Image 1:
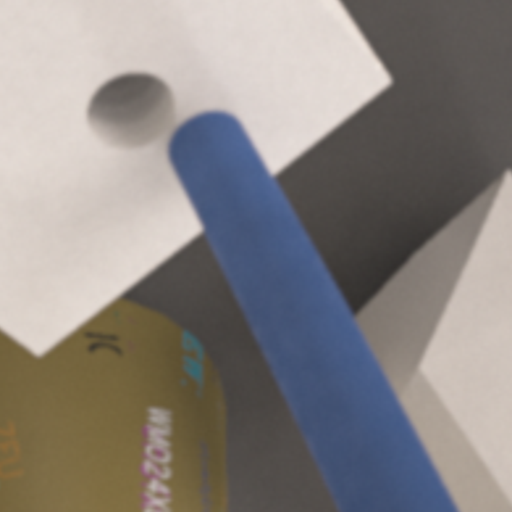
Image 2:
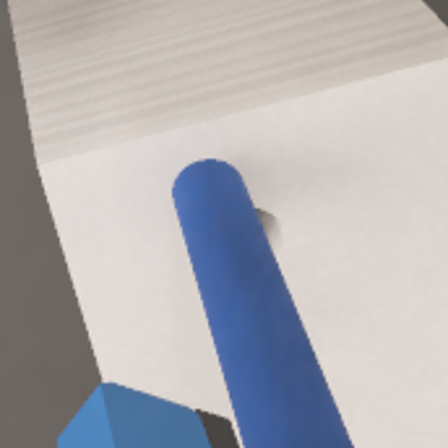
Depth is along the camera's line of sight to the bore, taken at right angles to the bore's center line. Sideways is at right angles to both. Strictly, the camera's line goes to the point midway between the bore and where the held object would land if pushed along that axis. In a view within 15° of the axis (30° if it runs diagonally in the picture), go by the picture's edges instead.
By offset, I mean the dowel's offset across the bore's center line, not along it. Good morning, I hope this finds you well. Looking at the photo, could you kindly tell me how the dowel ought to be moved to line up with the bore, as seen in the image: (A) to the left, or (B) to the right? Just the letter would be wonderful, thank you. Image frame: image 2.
B
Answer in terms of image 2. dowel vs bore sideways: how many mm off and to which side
1.3 mm, left
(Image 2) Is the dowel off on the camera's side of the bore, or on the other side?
the camera's side
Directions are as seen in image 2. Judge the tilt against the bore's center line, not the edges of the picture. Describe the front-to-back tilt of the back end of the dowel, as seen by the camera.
Leaning toward the camera
